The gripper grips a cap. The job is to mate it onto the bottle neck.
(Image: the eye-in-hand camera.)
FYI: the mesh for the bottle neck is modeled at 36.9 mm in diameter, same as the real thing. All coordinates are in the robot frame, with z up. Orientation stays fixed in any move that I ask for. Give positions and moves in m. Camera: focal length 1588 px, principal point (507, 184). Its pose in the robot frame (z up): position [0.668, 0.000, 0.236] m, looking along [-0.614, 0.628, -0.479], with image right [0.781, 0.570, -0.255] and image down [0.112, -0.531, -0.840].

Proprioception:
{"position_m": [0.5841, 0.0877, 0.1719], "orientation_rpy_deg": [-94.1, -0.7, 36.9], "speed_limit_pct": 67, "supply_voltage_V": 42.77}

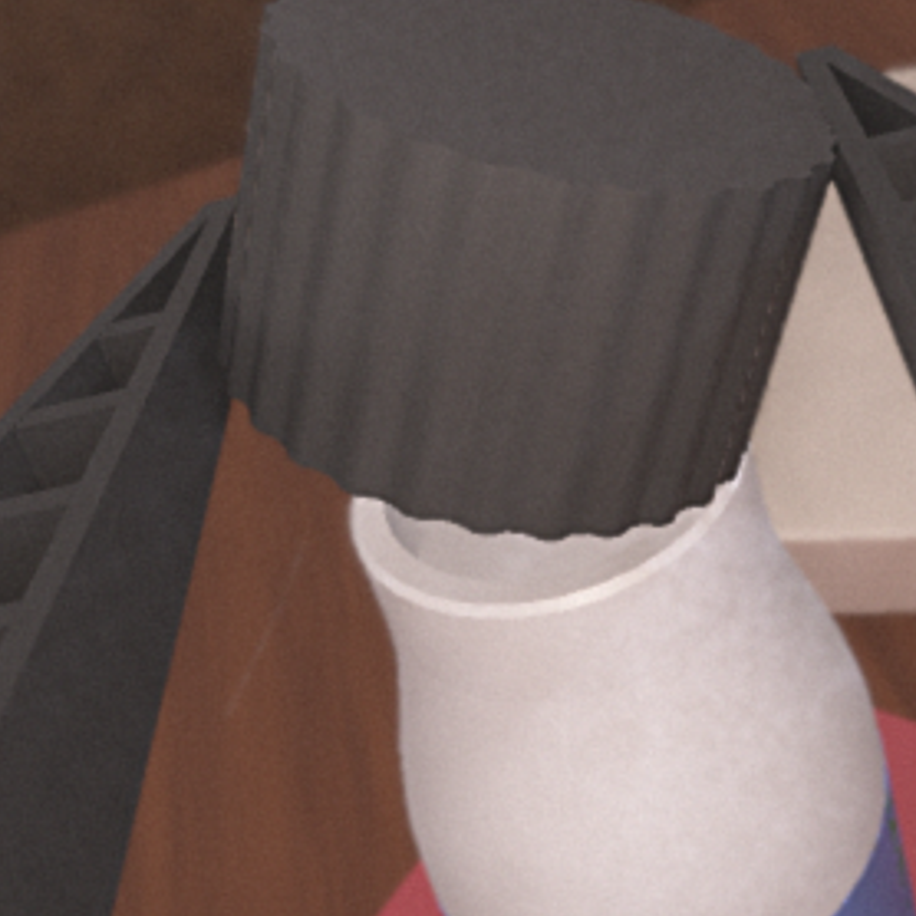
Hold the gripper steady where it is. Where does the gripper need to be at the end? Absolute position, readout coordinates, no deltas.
[0.5841, 0.0877, 0.1719]
